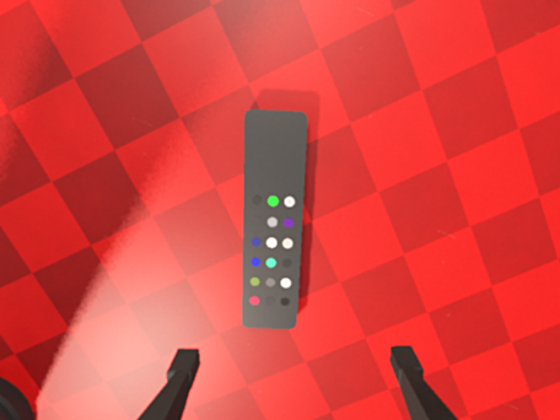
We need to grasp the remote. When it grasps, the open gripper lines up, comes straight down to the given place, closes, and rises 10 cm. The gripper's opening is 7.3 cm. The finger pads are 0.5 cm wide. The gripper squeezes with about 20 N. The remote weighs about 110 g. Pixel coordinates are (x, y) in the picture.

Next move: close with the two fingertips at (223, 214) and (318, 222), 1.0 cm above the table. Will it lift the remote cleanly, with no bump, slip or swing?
Yes.
